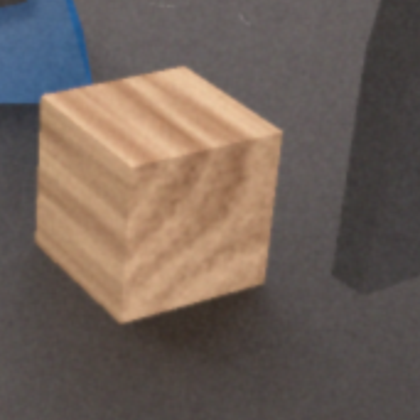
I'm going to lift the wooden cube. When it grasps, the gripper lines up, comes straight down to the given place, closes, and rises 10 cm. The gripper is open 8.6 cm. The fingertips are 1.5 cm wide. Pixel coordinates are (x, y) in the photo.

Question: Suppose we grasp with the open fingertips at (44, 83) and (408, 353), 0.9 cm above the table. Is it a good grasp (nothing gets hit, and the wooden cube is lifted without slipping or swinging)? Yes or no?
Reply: Yes
